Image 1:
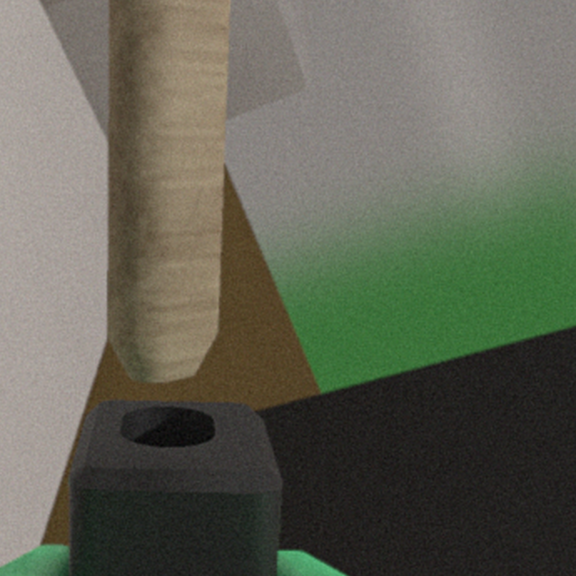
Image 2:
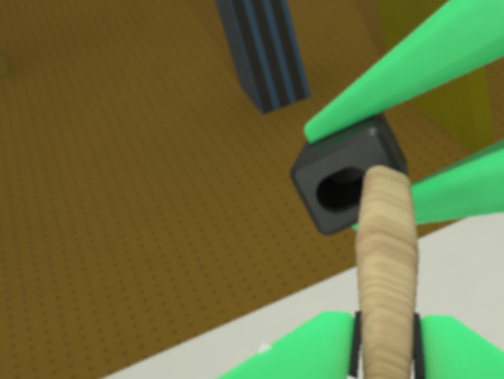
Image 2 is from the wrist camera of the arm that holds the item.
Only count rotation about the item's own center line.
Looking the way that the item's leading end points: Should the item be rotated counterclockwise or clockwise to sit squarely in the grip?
counterclockwise
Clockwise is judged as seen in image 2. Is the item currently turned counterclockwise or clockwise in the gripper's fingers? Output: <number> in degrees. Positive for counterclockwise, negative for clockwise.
-20
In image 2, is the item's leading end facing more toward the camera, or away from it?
away
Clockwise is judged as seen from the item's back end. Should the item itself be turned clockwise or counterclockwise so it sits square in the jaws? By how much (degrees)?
counterclockwise, 20 degrees
